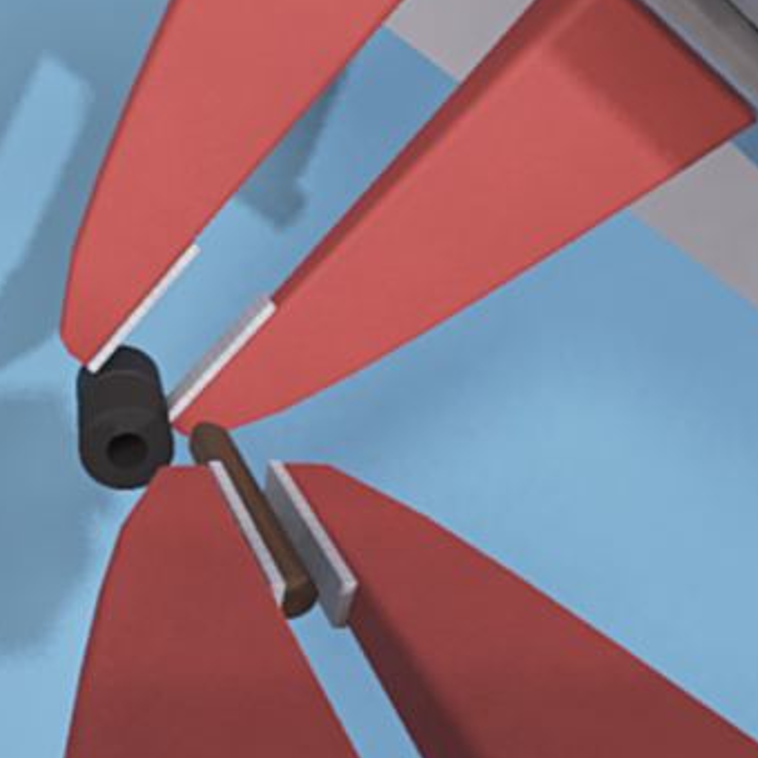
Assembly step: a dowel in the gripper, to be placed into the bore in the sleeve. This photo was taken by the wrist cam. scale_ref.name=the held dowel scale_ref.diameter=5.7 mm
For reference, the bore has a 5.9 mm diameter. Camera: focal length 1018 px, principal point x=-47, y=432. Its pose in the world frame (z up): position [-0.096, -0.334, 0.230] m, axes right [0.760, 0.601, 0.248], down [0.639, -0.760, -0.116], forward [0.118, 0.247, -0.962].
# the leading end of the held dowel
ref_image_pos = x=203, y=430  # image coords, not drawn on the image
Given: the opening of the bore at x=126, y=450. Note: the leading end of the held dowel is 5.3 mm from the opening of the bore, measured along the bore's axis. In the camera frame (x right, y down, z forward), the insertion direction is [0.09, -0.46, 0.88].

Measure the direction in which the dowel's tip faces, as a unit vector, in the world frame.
[-0.23, 0.56, -0.80]

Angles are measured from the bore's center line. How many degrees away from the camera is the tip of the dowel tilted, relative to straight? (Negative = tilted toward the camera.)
-2°

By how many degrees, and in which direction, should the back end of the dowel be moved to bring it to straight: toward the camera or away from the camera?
2°, toward the camera

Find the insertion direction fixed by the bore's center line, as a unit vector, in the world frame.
[-0.13, 0.62, -0.77]

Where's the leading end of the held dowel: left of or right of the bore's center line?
right

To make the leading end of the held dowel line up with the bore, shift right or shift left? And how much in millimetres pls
left, 11 mm

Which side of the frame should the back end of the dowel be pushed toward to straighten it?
Left

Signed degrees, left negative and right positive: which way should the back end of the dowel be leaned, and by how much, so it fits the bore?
-7°

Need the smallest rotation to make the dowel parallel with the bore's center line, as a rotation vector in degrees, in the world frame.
[4, -4, -4]

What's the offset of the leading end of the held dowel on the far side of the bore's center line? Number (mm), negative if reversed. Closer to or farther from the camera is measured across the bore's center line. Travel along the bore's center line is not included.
-4

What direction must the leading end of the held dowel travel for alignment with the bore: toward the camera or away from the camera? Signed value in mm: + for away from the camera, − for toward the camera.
4
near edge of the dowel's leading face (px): x=201, y=421
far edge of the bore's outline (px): x=130, y=468
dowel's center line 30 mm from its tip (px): x=271, y=561
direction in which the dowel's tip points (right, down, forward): [-0.03, -0.48, 0.88]
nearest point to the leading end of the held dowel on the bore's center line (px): x=129, y=469
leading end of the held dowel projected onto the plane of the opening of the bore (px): x=198, y=413
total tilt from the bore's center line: 7 deg
